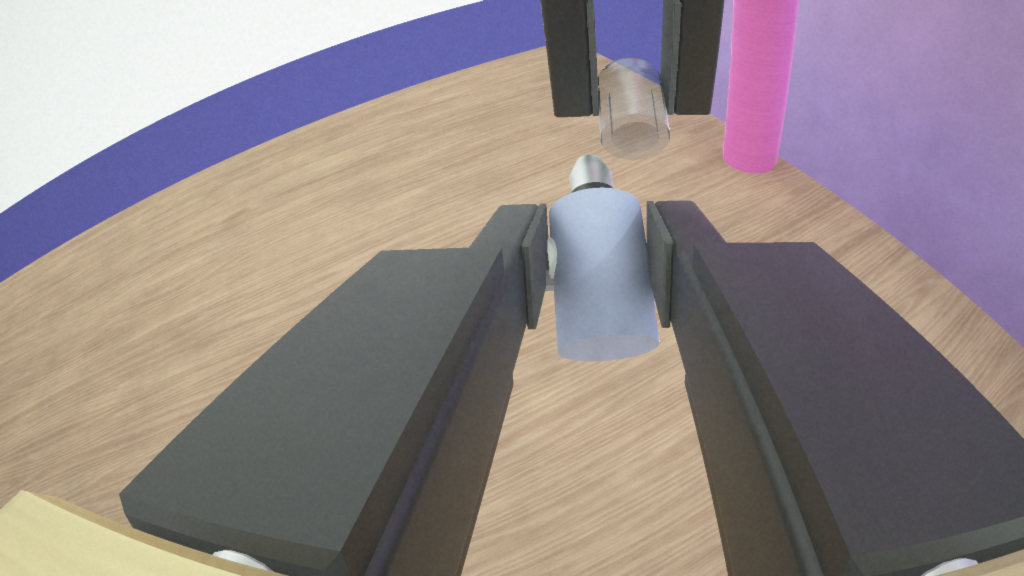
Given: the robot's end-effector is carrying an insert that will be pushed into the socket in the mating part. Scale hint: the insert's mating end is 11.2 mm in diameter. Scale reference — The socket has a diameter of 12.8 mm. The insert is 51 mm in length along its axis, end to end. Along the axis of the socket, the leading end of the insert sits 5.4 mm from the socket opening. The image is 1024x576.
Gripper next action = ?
Tilt the insert's rear end 4 degrees to the left and 5 degrees nearer to the camera, pivoting on its tip. Shift the insert 12.9 mm to the right and 2.5 mm nearer to the camera. Then push it straight in.
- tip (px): x=588, y=161
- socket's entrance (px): x=635, y=137
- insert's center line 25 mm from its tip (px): x=598, y=245
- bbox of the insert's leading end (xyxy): [576, 154, 600, 168]
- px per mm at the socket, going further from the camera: 2.5
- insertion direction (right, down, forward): [0.05, -0.90, 0.43]
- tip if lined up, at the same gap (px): x=636, y=153
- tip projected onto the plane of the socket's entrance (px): x=588, y=146
